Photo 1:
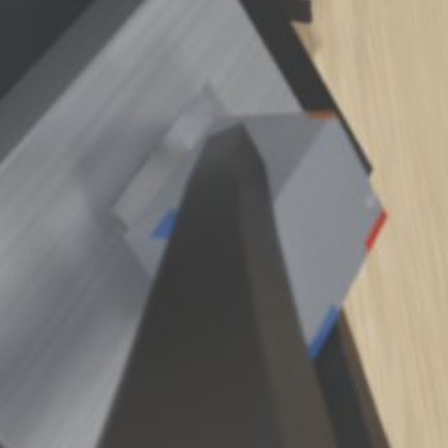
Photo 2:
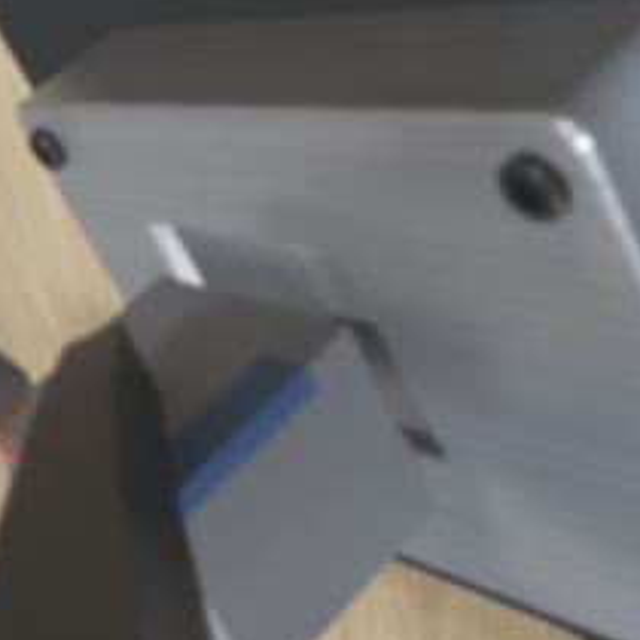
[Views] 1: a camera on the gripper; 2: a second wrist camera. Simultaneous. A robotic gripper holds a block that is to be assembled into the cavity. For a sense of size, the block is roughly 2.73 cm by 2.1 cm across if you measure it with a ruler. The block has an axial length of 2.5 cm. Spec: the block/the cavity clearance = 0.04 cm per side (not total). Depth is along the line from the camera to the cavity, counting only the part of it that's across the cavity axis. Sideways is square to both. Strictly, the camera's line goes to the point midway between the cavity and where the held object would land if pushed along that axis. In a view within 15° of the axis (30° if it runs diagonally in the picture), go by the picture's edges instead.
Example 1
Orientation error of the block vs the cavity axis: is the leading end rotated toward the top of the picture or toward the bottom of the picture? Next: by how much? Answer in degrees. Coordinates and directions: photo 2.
0 degrees

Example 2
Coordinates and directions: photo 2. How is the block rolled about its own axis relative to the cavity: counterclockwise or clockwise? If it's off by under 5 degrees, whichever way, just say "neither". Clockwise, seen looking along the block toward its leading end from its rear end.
neither

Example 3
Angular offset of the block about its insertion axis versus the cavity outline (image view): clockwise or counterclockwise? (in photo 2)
clockwise

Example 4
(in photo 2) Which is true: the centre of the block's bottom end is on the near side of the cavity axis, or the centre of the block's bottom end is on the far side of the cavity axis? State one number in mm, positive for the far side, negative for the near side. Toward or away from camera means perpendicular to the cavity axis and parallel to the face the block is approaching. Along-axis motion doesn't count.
-6

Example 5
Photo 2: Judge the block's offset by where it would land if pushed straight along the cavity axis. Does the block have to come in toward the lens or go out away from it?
out

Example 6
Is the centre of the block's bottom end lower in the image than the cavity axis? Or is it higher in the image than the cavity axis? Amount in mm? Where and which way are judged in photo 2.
4 mm lower

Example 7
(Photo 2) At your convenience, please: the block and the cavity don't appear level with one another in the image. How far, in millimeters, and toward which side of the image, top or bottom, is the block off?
Toward the bottom, 4 mm
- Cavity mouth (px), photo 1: [196, 190]
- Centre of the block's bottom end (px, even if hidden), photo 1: [200, 222]
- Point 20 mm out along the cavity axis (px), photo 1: [291, 193]
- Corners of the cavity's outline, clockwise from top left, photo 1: [206, 87], [262, 176], [186, 301], [119, 207]
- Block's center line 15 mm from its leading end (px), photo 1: [273, 226]
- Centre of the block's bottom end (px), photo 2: [295, 380]
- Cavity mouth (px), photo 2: [287, 334]
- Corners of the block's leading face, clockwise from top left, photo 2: [170, 276], [350, 326], [435, 498], [250, 425]
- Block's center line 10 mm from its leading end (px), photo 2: [224, 449]
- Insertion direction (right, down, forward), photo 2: [0.73, -0.55, 0.41]
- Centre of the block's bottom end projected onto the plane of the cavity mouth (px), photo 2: [332, 345]
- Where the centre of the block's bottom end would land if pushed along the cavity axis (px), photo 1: [176, 220]

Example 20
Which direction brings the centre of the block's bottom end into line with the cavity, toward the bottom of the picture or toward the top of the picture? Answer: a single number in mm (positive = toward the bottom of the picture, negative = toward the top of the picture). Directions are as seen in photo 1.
-5
